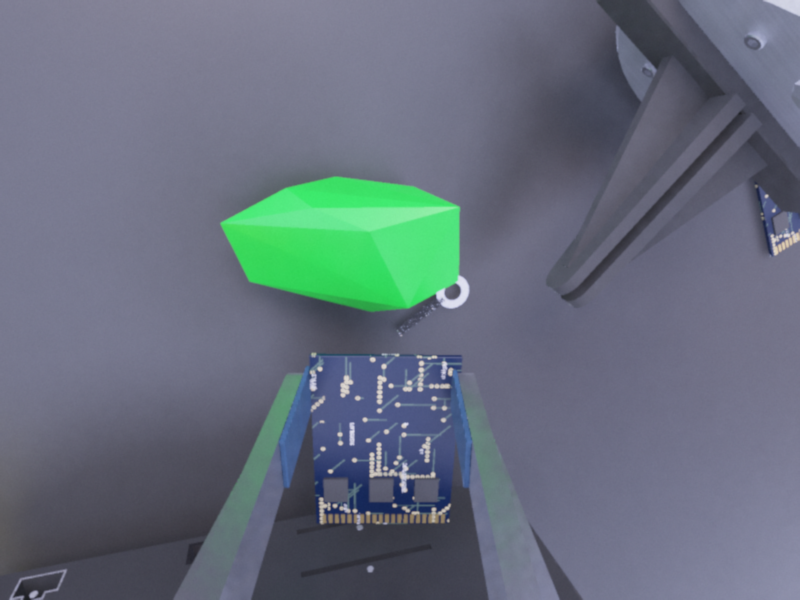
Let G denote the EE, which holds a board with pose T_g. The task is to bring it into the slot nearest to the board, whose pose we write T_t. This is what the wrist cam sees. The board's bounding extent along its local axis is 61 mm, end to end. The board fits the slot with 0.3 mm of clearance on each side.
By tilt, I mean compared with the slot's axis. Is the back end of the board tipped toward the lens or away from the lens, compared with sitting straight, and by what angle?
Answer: Toward the lens, 4.0°
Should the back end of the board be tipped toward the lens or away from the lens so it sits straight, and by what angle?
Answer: Away from the lens, 4.0°
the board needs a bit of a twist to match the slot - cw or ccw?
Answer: ccw
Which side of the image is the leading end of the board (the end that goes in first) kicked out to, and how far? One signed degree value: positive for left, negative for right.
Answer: 2.1°
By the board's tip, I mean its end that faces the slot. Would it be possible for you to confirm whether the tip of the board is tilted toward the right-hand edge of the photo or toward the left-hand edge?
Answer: It is tilted toward the left-hand edge.
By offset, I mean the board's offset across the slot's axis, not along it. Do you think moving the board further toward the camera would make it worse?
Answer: No
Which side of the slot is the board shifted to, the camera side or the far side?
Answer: The far side, 2.4 mm.
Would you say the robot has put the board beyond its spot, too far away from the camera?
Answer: Yes
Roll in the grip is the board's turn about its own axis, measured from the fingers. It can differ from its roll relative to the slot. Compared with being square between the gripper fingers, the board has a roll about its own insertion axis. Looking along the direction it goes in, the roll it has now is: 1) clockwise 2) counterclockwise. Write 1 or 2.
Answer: 2
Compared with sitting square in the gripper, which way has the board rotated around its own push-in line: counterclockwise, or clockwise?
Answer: It has rotated counterclockwise, by 1.7 degrees.
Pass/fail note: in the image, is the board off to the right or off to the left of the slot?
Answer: Off to the right
